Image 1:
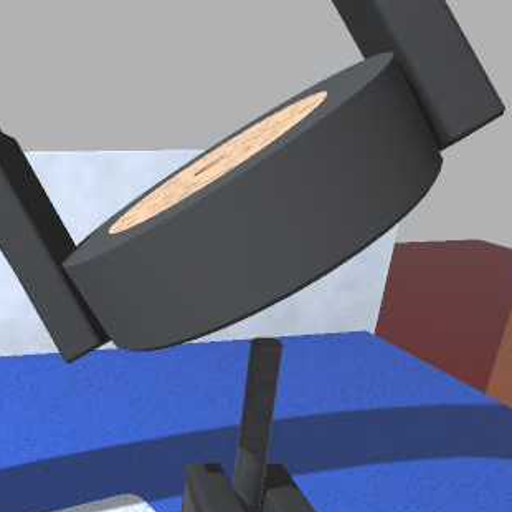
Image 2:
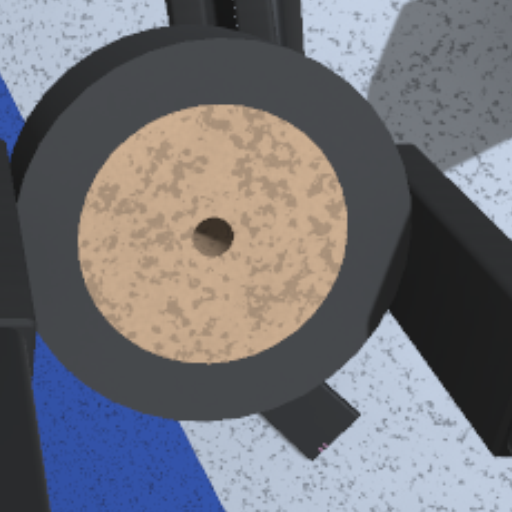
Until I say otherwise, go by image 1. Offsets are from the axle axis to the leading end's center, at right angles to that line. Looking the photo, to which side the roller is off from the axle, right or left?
Left
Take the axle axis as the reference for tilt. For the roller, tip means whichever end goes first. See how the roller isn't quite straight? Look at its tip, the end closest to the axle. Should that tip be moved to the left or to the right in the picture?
Left
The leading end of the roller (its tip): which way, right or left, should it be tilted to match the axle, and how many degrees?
Left, 34°
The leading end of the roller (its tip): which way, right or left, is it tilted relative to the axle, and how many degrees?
Right, 34°
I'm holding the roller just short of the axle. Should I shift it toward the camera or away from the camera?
I should shift it away from the camera.
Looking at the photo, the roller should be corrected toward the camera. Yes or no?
No
